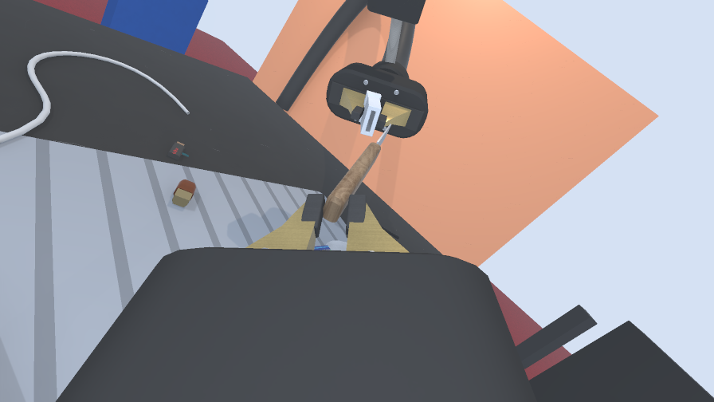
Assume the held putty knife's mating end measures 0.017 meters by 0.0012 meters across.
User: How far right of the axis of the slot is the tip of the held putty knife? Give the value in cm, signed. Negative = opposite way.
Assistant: 1.48

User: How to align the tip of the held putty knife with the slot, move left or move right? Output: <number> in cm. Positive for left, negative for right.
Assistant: 1.48

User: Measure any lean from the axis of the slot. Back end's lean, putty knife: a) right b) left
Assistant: b

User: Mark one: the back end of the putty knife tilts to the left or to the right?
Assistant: left

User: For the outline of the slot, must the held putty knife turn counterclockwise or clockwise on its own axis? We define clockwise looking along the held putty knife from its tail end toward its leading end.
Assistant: Counterclockwise

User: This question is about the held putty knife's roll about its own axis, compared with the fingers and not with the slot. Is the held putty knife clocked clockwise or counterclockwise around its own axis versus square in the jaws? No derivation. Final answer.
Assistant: Clockwise

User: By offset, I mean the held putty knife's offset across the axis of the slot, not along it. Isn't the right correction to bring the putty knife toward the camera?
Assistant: Yes

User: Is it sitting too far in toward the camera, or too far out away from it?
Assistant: Too far out away from it

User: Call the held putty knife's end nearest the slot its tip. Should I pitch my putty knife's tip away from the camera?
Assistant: No.

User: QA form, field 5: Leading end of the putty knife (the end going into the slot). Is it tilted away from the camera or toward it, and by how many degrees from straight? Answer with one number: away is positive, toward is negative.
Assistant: 7°

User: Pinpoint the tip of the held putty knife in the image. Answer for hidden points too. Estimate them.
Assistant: (388, 130)

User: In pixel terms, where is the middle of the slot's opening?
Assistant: (370, 121)

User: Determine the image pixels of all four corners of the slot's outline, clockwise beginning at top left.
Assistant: (371, 110), (375, 111), (369, 132), (365, 131)

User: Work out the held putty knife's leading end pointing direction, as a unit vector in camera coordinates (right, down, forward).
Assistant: [0.31, -0.50, 0.81]

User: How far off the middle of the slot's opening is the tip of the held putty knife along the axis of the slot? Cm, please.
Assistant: Unclear at this size: roughly 0.50 to 3.20 cm. A closer look would help.

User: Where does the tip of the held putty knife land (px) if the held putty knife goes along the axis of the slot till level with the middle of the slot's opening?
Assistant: (387, 125)

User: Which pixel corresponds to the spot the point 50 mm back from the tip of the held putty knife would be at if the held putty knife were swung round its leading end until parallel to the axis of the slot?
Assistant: (393, 155)
